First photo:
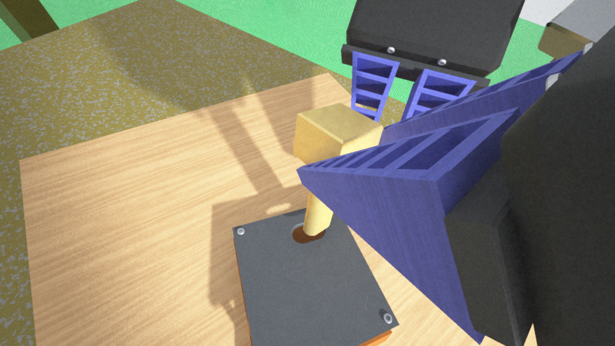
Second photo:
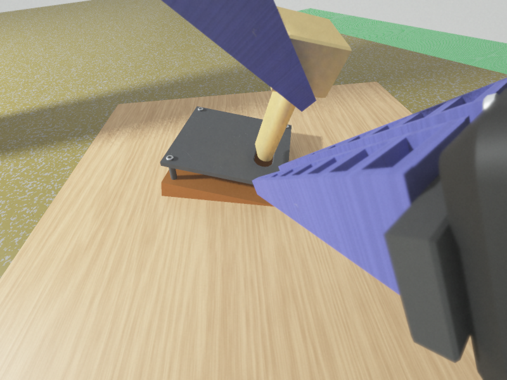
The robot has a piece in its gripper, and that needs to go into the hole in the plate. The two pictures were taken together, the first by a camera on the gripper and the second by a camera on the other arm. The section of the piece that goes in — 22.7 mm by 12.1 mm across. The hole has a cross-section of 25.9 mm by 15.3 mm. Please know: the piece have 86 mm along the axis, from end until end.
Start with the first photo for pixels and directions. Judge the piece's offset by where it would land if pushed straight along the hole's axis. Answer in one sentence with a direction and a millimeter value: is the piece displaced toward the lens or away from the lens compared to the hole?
It is displaced 1.4 mm away from the lens.

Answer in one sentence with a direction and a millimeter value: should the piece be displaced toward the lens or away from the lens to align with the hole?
It should be displaced 1.4 mm toward the lens.

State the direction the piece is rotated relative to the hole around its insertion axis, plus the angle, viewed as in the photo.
counterclockwise, 19°

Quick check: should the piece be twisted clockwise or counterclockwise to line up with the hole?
clockwise

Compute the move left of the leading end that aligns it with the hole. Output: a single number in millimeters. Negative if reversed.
5.0

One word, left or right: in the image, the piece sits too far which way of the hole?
right

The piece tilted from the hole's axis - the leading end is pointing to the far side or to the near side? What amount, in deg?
Near side, 9°

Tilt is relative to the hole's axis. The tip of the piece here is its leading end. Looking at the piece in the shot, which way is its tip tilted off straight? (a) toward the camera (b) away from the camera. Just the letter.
a
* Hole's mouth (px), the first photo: [308, 231]
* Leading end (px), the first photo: [316, 225]
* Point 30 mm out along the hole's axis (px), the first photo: [312, 210]
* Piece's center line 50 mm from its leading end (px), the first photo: [328, 173]
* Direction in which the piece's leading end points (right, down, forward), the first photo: [-0.12, 0.77, 0.63]
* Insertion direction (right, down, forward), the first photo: [-0.09, 0.67, 0.74]
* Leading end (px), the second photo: [263, 150]
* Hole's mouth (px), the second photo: [264, 155]
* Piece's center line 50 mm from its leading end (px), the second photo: [285, 93]
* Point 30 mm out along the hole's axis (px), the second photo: [271, 124]
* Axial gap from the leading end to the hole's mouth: 9.2 mm
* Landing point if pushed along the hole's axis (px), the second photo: [261, 159]
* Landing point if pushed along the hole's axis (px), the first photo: [315, 231]
